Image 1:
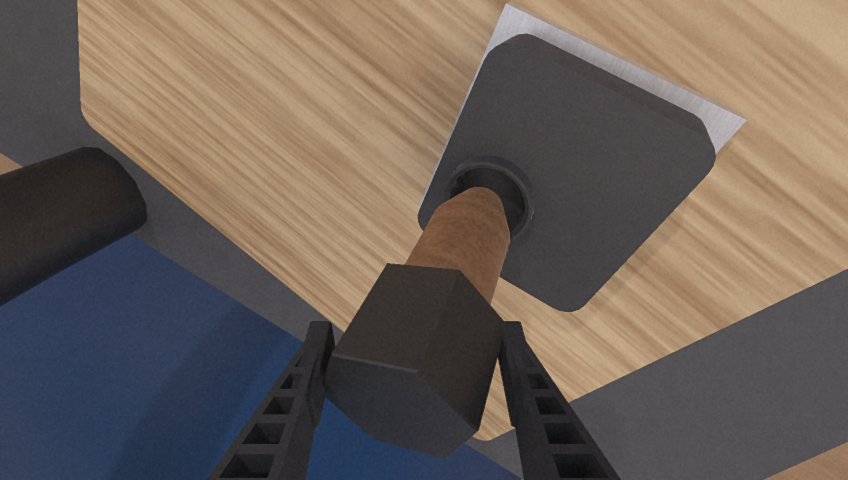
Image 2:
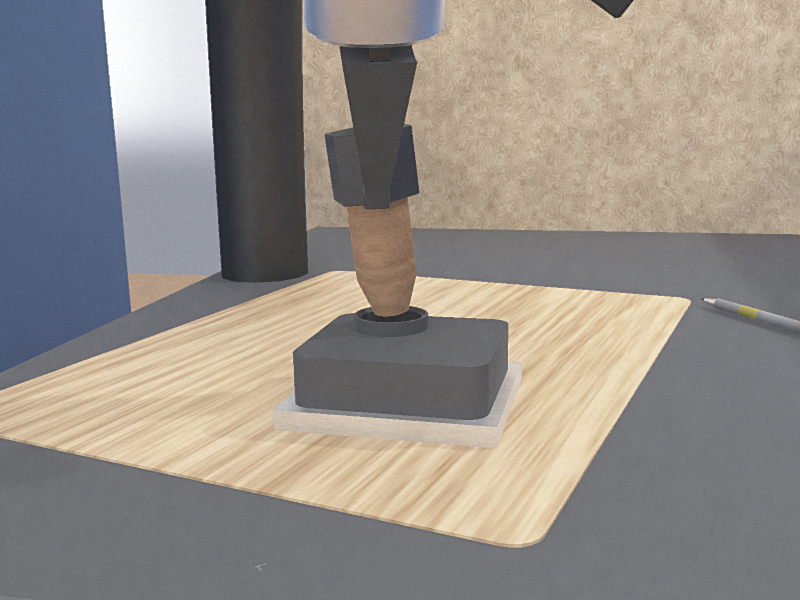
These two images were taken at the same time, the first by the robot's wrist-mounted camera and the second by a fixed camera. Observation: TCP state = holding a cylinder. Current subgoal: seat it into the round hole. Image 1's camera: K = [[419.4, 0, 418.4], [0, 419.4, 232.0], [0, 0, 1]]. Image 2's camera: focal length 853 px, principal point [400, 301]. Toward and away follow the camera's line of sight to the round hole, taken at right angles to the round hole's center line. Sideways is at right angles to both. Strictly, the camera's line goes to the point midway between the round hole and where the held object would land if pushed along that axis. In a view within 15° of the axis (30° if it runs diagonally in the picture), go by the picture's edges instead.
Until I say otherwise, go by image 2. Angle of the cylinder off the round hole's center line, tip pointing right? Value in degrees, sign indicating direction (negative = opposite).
6
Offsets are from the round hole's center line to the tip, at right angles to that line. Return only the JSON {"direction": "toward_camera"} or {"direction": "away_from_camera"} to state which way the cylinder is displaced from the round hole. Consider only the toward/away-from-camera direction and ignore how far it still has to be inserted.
{"direction": "away_from_camera"}
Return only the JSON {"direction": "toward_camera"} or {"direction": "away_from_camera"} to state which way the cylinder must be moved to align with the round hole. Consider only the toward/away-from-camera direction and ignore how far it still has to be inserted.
{"direction": "toward_camera"}
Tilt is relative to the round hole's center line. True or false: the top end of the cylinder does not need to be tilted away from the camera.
False
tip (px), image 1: [481, 205]
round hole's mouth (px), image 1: [484, 205]
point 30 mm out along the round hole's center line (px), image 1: [461, 242]
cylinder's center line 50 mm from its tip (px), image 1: [444, 290]
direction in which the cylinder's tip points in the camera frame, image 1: [0.35, -0.60, 0.72]
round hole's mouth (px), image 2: [391, 313]
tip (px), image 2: [391, 310]
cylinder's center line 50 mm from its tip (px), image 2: [378, 216]
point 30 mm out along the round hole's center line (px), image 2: [389, 256]
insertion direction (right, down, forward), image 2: [0.02, 0.97, 0.23]
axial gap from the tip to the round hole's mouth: 1.3 mm
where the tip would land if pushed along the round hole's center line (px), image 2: [391, 313]
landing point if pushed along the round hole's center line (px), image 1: [481, 204]
